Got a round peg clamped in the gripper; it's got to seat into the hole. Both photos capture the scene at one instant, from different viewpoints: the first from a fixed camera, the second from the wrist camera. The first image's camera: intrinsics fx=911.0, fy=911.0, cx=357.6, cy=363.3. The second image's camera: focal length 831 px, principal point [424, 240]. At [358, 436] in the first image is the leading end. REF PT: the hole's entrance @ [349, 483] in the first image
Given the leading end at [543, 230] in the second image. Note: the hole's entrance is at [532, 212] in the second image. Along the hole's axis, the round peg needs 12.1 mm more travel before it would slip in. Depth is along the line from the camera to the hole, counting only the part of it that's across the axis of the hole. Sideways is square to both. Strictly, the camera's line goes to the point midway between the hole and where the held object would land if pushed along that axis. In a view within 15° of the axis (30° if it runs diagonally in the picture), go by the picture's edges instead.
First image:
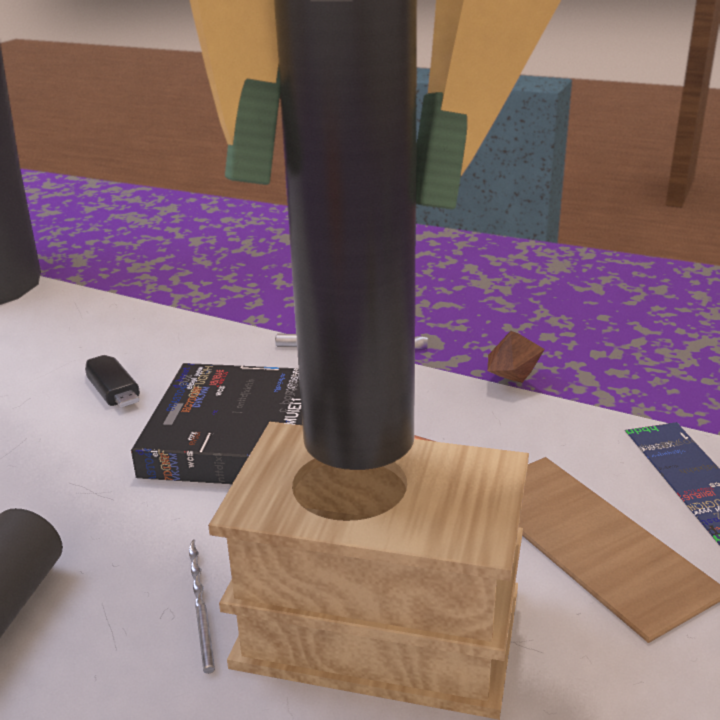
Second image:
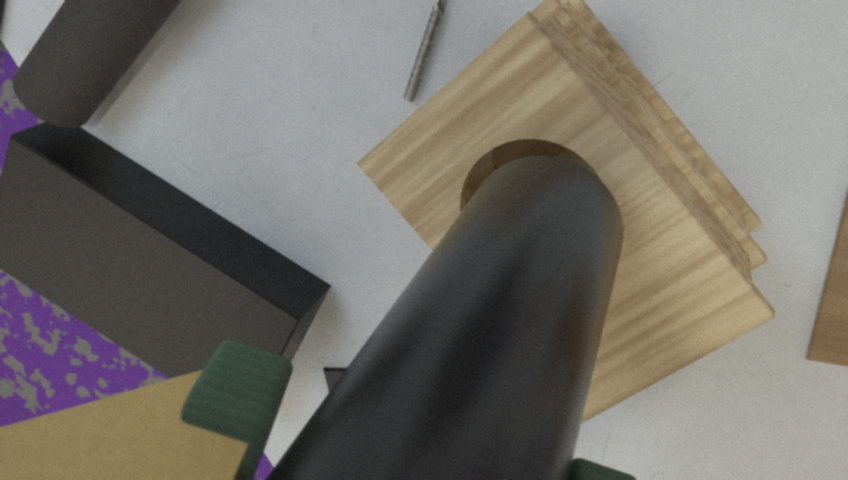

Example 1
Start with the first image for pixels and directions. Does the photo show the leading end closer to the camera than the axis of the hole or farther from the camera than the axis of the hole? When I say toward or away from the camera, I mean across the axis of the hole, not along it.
Farther
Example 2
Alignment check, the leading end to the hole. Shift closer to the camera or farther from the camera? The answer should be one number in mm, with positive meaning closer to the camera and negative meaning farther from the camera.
4
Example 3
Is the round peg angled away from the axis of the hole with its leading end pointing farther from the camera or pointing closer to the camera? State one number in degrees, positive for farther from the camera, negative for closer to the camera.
0
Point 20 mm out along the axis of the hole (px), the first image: [347, 419]
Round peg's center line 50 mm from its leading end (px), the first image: [353, 255]
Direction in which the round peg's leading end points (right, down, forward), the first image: [0.03, 0.87, 0.50]
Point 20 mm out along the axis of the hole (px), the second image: [512, 252]
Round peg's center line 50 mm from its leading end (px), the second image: [477, 374]
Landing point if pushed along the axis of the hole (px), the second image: [554, 207]
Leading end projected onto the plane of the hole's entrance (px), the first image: [360, 474]
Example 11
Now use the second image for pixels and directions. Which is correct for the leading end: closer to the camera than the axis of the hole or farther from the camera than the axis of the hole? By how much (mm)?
Closer, 3 mm
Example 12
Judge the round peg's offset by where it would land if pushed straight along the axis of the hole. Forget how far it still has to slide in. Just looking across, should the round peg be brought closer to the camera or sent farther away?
farther away
